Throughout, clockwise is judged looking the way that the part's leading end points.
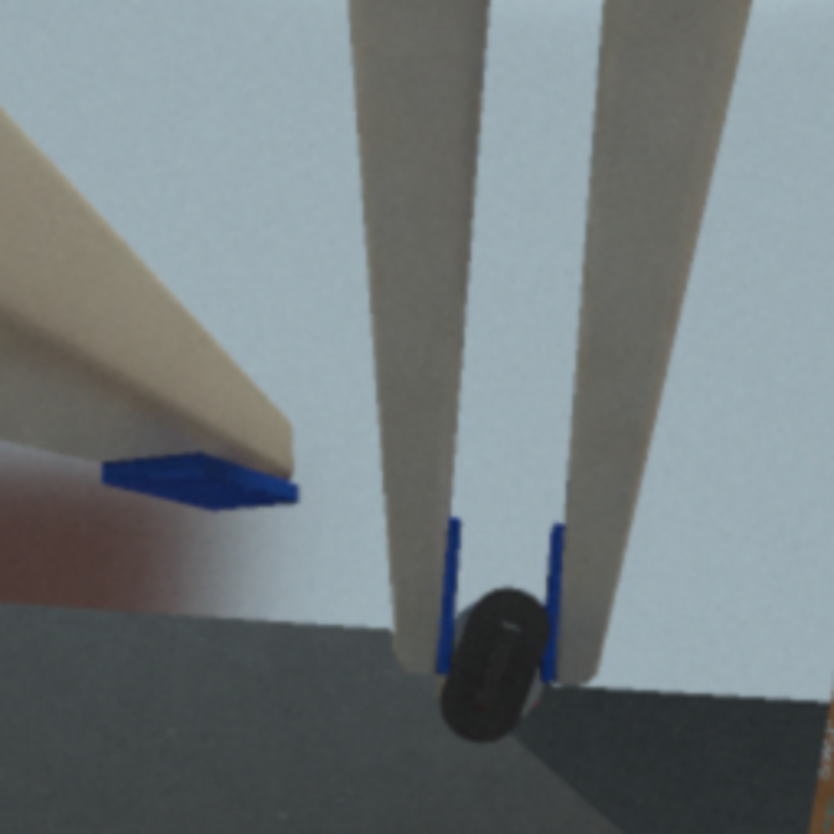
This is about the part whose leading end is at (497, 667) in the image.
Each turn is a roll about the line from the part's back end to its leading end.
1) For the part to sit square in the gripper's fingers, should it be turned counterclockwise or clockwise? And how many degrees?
Clockwise, 15 deg
